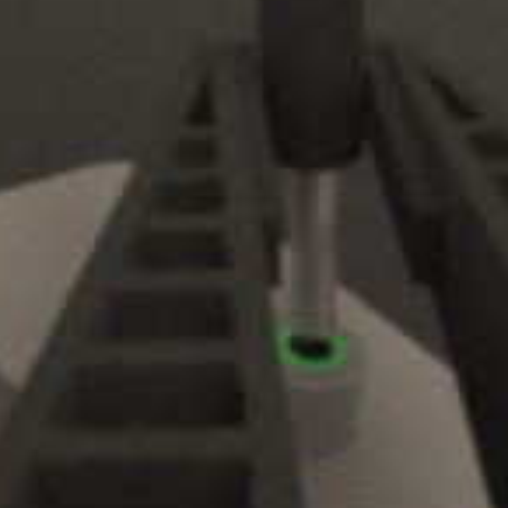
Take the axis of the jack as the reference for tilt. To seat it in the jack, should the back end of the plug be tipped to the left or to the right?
right
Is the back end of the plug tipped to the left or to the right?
left
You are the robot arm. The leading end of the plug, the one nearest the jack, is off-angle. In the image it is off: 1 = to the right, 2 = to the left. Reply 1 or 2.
1
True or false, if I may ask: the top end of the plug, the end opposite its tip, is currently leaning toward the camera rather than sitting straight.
False
